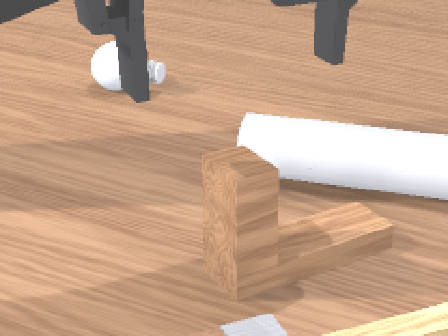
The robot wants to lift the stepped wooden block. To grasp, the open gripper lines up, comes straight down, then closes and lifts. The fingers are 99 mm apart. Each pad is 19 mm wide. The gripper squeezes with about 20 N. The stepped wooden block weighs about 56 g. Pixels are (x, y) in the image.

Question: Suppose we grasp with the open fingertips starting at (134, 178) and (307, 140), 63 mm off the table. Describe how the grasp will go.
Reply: It's held firmly, and lifts cleanly.
